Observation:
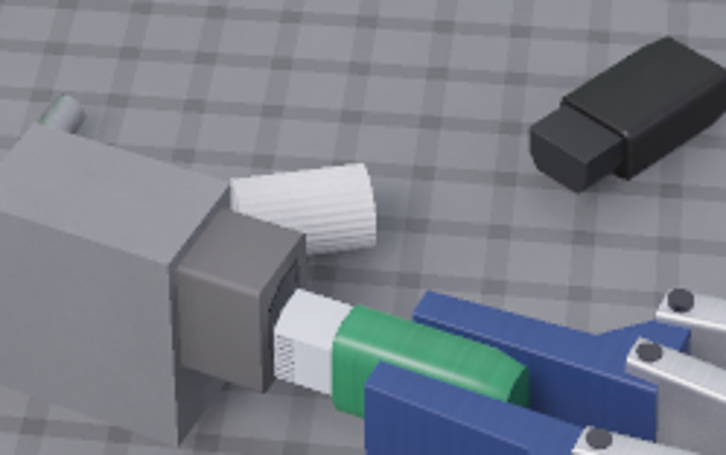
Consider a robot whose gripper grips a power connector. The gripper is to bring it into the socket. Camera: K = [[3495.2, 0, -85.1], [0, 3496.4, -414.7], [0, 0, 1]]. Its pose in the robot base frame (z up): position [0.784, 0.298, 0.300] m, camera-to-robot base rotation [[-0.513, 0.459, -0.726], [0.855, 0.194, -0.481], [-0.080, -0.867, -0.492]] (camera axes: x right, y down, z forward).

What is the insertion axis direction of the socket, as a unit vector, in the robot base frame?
[0.00, -1.00, 0.00]
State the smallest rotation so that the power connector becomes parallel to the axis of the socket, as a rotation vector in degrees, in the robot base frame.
[0, 0, 0]
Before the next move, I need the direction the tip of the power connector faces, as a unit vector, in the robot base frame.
[0.00, -1.00, 0.00]
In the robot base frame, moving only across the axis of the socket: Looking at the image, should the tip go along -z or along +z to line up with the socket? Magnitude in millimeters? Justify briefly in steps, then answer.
Move down in the image ≈ -3.8 mm, along [0.71, 0.00, -0.71]
Move farther from the camera ≈ 1.3 mm, along [-0.71, 0.00, -0.71]
z: -3.8 × -0.71 + 1.3 × -0.71 = 1.8 mm
Answer: 1.8 mm +z
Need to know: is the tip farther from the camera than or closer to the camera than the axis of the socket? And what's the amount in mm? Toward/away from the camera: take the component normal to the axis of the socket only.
1.3 mm closer
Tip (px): (285, 336)
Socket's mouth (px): (284, 313)
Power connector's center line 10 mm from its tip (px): (337, 353)
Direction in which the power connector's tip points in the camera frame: [-0.85, -0.19, 0.48]
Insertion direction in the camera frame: [-0.85, -0.19, 0.48]
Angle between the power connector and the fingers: 0°
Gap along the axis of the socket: 2.0 mm
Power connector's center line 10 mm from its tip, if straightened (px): (337, 353)
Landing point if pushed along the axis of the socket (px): (275, 333)
